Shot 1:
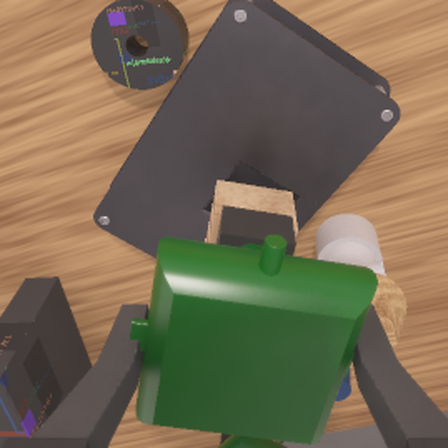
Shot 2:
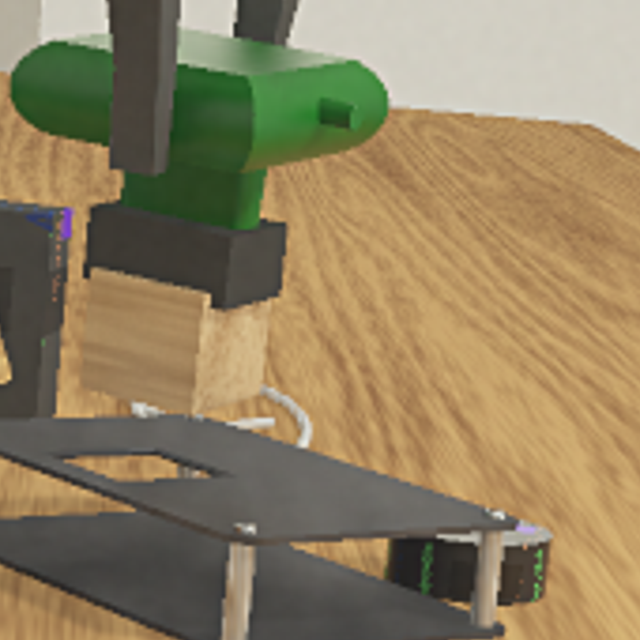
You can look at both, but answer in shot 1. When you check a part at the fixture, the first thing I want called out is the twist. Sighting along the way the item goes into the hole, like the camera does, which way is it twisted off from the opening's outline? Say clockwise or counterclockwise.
counterclockwise

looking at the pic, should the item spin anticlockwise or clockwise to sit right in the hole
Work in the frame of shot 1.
clockwise

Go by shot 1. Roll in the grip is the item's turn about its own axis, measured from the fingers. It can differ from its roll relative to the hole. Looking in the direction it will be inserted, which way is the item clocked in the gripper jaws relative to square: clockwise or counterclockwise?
Clockwise

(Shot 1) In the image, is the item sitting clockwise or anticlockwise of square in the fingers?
clockwise

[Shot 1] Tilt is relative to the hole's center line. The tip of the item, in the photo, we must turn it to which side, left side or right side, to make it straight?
right

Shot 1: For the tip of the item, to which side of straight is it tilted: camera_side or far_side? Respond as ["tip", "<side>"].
["tip", "far_side"]

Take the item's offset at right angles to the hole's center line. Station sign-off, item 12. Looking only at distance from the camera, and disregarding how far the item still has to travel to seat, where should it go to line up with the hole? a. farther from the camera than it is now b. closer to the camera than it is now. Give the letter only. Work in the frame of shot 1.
a

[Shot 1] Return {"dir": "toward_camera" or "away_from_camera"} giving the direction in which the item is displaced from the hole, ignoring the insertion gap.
{"dir": "toward_camera"}

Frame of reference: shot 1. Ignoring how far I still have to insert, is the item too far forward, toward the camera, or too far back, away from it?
It's too far forward.
